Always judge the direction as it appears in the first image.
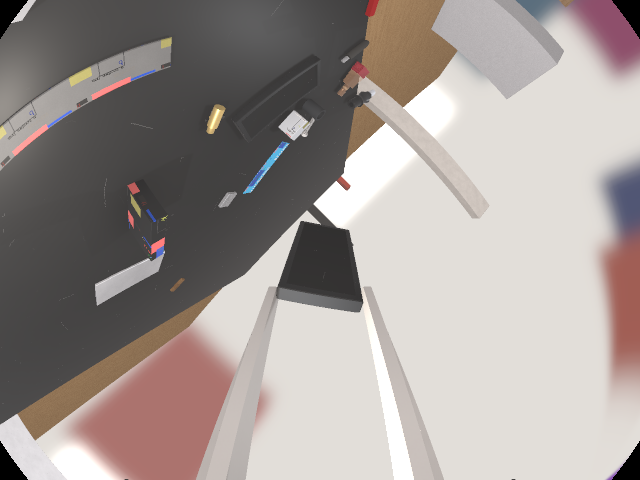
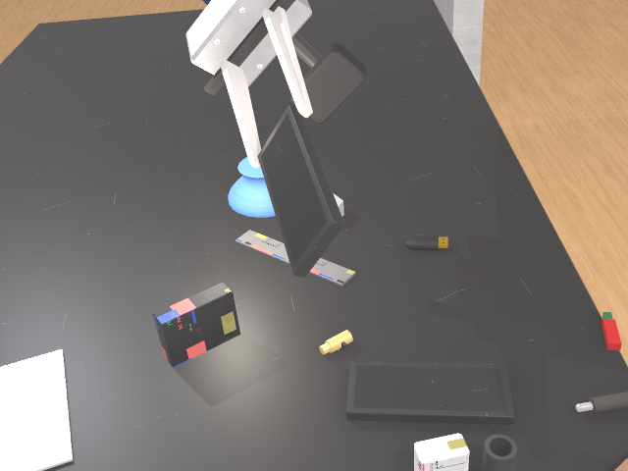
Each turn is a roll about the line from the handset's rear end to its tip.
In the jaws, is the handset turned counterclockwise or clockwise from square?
Clockwise

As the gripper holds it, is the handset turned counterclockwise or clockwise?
Clockwise
